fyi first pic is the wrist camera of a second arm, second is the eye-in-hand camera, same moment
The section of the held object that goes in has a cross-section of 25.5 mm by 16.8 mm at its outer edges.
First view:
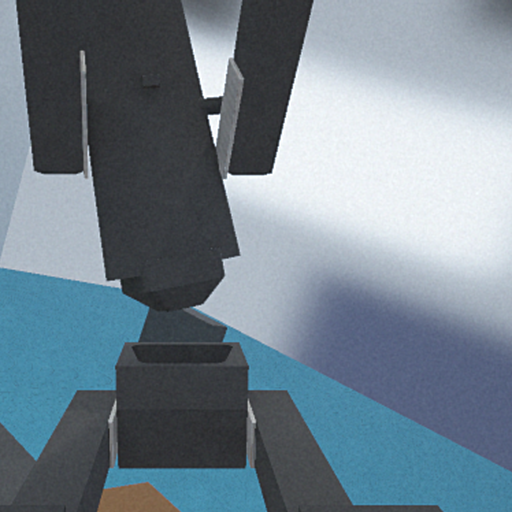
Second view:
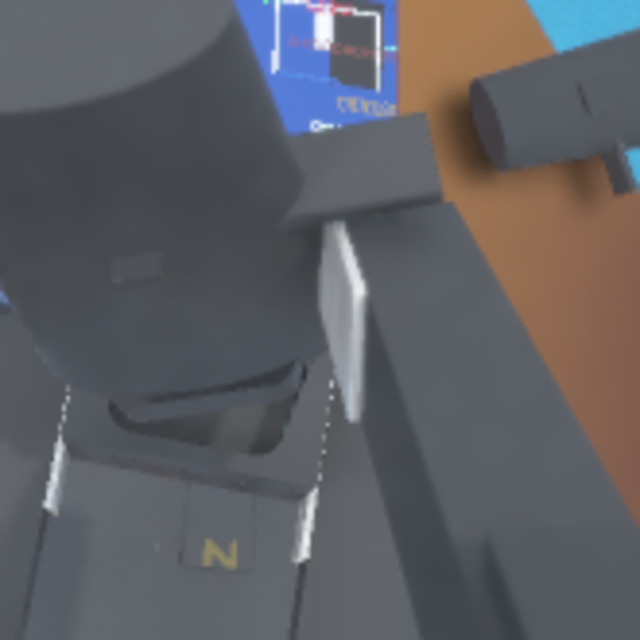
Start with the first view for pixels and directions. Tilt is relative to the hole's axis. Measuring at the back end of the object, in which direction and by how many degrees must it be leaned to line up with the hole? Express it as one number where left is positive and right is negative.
-10°

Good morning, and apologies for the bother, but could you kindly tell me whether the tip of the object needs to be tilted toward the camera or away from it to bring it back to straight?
Away
